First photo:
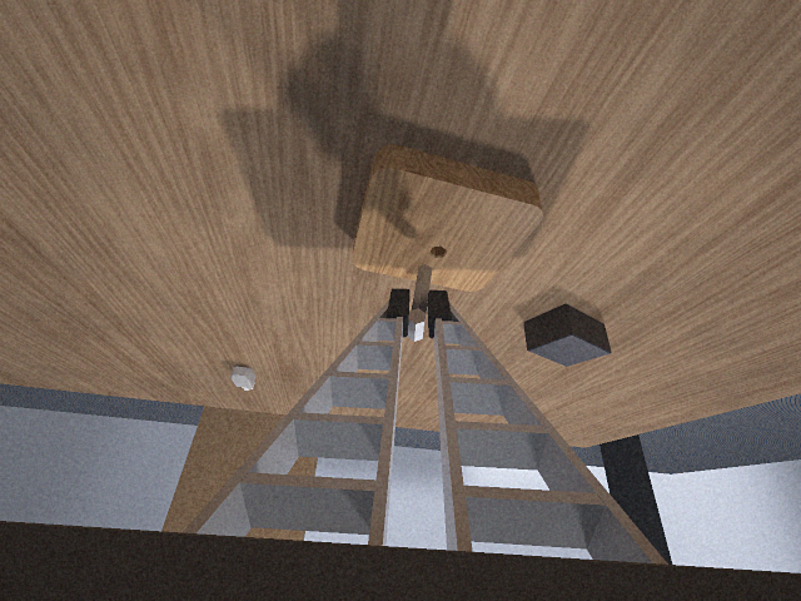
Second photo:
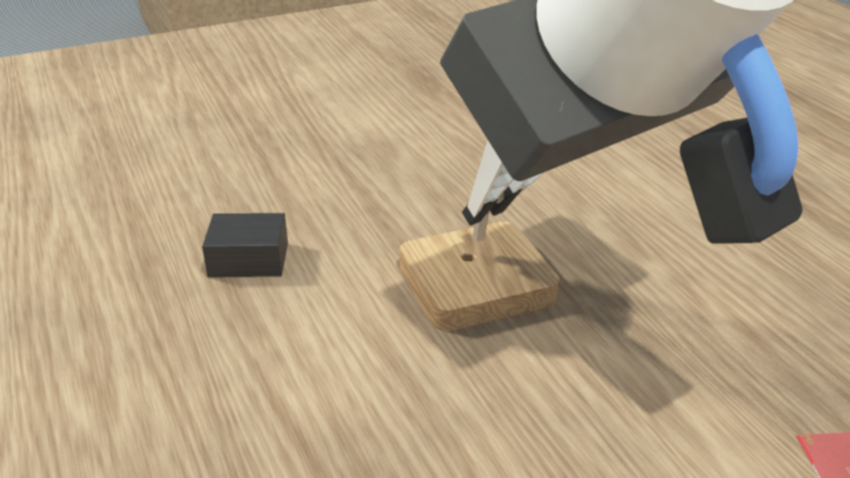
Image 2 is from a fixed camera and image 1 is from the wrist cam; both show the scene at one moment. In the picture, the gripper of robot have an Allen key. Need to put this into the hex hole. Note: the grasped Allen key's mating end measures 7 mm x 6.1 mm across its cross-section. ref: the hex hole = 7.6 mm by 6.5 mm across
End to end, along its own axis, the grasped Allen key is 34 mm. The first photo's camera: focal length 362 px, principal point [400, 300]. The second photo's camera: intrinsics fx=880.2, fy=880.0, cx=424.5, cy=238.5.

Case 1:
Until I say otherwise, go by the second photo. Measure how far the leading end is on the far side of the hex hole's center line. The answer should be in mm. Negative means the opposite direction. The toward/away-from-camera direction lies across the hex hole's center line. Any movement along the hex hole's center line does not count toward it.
3
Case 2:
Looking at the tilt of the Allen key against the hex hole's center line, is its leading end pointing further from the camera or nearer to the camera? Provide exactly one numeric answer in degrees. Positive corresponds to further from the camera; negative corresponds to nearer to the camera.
-2
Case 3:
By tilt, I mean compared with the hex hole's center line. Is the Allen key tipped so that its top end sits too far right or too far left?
right
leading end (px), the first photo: [425, 268]
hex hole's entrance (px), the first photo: [438, 252]
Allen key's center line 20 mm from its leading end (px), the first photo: [419, 306]
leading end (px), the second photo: [478, 238]
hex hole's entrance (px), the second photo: [468, 257]
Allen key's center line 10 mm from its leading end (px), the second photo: [481, 222]
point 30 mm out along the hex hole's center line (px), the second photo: [470, 210]
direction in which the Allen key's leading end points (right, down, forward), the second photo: [-0.09, 0.84, 0.53]
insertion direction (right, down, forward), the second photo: [0.00, 0.83, 0.56]
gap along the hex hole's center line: 11 mm
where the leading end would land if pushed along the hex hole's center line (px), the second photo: [478, 254]
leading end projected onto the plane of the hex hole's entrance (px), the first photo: [426, 249]
